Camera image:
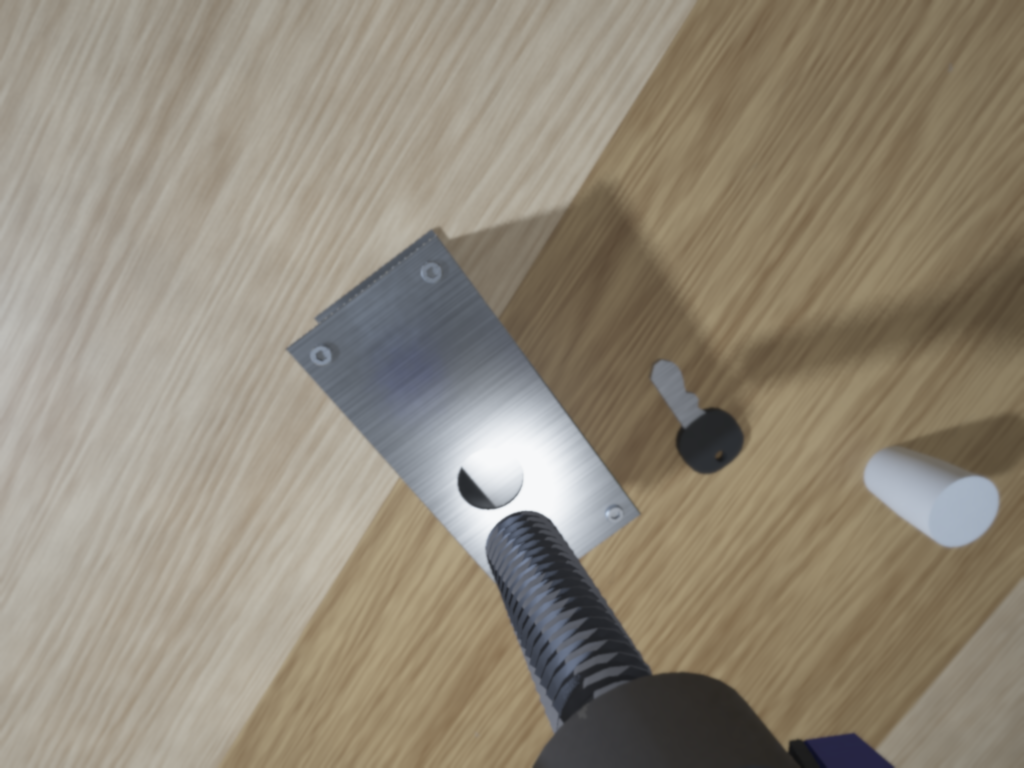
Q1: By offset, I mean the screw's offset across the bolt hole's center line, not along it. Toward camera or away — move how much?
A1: 3.8 mm toward the camera.
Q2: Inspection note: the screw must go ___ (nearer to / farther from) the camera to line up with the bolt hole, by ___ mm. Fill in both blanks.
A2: Nearer to, 3.8 mm
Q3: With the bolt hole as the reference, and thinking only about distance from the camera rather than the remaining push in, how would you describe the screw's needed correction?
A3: Closer to the camera
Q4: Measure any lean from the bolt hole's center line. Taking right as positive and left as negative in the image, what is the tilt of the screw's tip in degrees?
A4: -6°
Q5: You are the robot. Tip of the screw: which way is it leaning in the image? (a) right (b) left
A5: b
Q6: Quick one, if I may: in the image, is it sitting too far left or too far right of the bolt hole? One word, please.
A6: right
